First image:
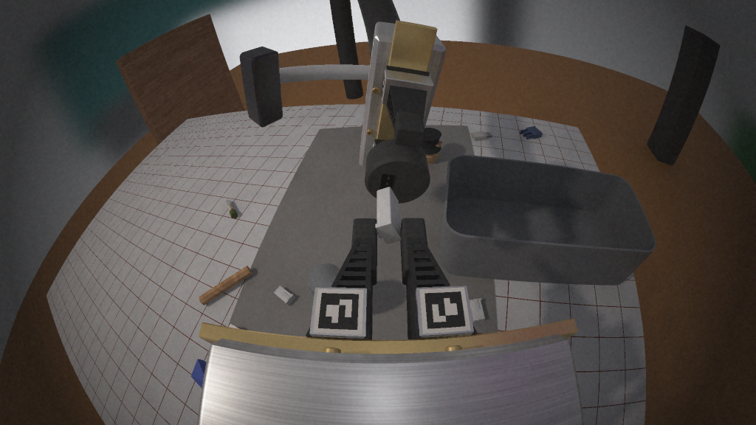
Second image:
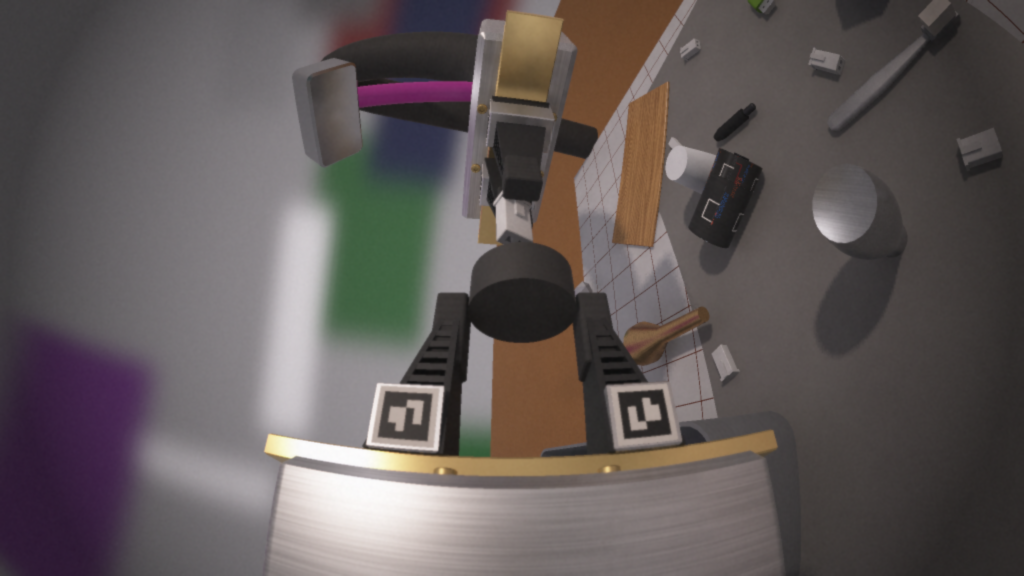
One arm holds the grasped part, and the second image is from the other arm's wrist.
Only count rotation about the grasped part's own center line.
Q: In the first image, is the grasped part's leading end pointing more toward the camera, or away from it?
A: away

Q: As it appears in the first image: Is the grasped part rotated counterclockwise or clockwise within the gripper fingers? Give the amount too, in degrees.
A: counterclockwise, 24°

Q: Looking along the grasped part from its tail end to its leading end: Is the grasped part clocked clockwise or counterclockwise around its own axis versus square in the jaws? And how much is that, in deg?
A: counterclockwise, 24°

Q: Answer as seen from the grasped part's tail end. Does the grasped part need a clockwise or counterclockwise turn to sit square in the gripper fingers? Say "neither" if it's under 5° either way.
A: clockwise

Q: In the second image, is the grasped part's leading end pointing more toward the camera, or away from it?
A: toward

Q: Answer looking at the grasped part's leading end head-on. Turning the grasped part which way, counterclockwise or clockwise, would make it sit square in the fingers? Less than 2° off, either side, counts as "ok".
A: counterclockwise
